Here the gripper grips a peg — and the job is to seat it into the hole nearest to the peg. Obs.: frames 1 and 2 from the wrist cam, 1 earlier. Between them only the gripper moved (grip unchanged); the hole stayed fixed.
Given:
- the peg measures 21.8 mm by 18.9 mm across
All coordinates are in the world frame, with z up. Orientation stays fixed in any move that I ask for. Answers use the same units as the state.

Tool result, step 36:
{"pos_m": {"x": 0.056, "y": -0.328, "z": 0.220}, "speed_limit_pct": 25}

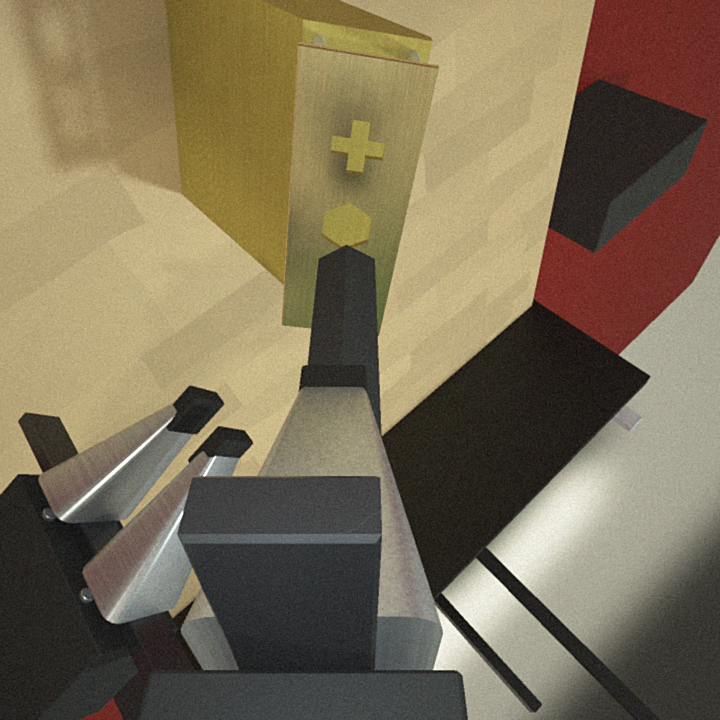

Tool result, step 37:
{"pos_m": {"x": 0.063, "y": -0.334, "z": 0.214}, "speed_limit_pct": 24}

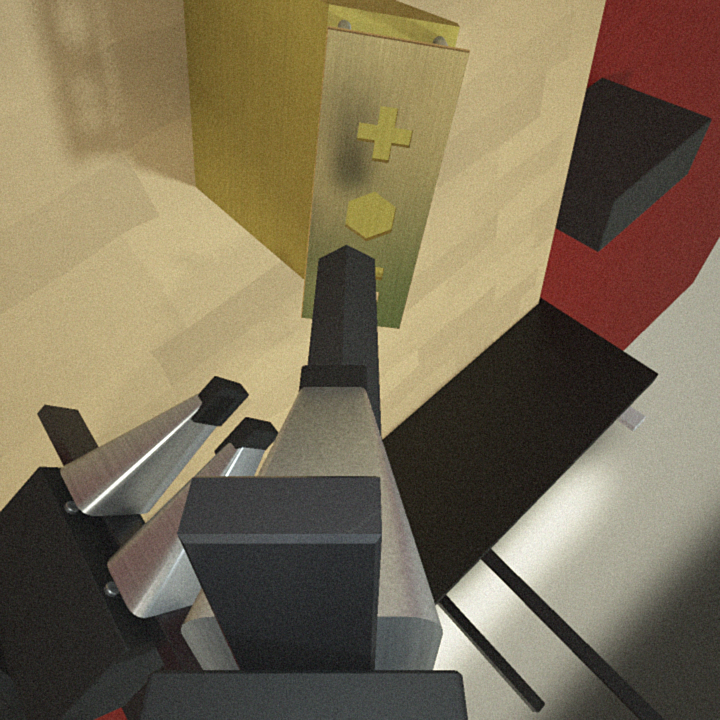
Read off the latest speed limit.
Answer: 24%
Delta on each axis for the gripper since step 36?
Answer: {"x": 0.007, "y": -0.006, "z": -0.006}
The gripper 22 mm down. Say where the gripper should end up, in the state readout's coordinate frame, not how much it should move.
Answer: {"x": 0.063, "y": -0.334, "z": 0.192}
